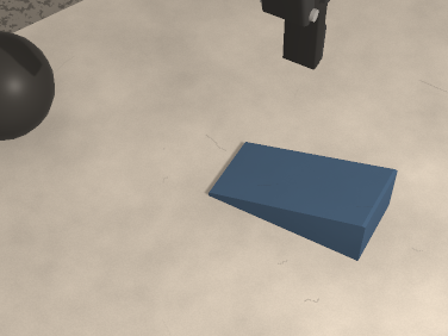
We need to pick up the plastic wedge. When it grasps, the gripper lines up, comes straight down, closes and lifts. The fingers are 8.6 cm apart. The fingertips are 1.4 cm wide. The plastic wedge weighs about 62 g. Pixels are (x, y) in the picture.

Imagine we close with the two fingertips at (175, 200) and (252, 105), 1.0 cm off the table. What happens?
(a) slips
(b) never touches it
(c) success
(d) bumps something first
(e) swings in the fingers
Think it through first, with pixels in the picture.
Way in: clear.
Between the pads: nothing. They close 2.5 cm to the side of it.
Answer: b
